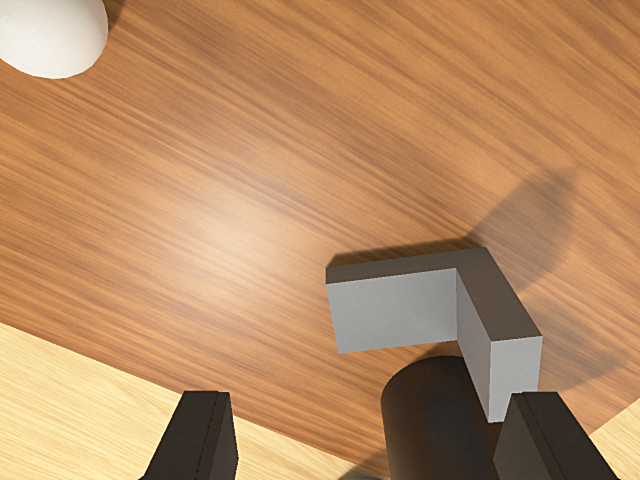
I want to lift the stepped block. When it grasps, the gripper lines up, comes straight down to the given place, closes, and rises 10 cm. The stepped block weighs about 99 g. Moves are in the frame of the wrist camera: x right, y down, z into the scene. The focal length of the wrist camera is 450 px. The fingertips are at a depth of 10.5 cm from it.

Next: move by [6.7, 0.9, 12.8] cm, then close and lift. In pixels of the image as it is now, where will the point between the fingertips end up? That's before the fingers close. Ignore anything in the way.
[470, 341]

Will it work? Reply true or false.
true
